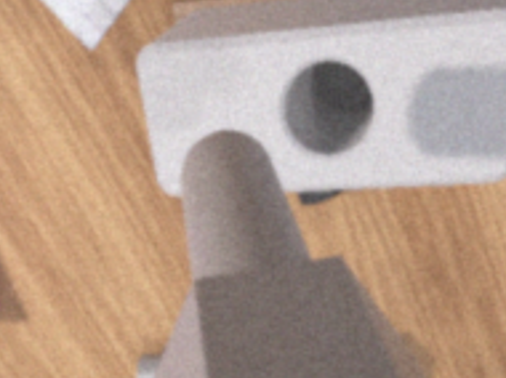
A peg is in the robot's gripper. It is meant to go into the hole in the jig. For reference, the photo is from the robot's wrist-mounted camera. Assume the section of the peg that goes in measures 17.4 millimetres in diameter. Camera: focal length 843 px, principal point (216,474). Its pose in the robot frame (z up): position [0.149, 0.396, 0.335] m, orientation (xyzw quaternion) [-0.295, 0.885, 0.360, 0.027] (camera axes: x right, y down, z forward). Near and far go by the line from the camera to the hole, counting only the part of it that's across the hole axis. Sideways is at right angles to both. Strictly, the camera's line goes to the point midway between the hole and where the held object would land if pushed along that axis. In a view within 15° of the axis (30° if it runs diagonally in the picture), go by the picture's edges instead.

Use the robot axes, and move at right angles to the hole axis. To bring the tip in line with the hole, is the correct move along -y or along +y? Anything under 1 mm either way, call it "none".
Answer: -y

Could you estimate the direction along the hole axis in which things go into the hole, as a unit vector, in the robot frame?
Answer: [0.00, 0.00, -1.00]

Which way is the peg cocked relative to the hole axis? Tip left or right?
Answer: Left

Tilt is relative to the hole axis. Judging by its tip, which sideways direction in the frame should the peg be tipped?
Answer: Right

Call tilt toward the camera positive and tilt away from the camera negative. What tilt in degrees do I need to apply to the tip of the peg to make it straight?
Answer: +12°

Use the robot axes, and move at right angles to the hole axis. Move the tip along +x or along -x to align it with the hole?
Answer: -x

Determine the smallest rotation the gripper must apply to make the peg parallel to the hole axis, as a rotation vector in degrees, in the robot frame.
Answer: [-13, 15, 0]

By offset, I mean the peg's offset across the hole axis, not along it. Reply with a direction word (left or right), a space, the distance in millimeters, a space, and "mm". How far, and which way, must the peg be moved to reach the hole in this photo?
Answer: right 10.0 mm

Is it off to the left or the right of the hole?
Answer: left

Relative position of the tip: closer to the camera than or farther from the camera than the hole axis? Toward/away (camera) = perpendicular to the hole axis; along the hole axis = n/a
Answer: Farther

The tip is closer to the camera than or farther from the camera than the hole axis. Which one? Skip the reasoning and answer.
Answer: Farther
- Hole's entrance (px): (328,110)
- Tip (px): (227,178)
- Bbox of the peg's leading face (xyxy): [180, 129, 273, 224]
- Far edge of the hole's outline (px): (303,148)
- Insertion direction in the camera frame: [0.26, -0.62, 0.74]
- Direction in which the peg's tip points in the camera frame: [-0.08, -0.60, 0.79]
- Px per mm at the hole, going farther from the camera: 4.7
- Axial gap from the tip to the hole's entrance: 43.7 mm
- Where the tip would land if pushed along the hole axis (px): (276,107)
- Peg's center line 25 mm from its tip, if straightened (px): (188,233)
